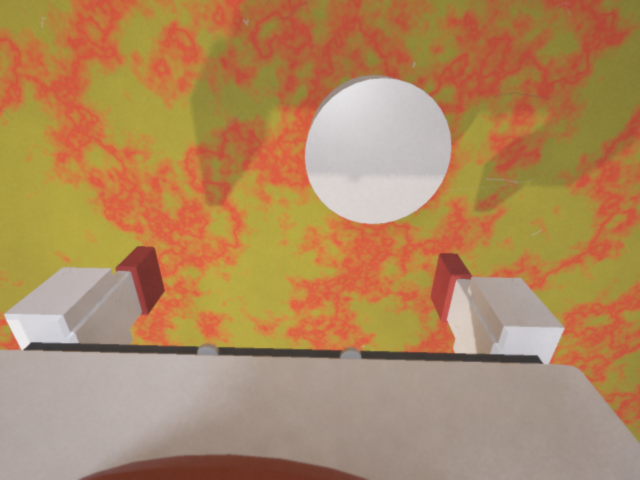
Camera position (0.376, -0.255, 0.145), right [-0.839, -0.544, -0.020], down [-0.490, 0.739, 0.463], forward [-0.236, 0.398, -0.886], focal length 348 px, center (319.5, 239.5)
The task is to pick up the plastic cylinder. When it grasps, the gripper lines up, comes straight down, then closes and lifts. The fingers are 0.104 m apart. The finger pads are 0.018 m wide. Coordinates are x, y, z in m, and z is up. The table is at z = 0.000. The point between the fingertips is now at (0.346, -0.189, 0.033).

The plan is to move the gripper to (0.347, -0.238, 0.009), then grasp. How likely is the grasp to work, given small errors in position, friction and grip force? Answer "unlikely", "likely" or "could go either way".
likely

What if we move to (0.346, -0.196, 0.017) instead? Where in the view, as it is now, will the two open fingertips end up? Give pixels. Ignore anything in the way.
(183, 236) and (435, 242)

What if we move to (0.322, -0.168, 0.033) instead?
(197, 330) and (445, 336)

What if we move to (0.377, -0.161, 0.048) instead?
(33, 306) and (325, 313)

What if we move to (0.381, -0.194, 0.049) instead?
(38, 232) and (372, 240)

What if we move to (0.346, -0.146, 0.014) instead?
(145, 311) and (362, 316)

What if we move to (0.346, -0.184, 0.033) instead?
(156, 278) and (425, 285)
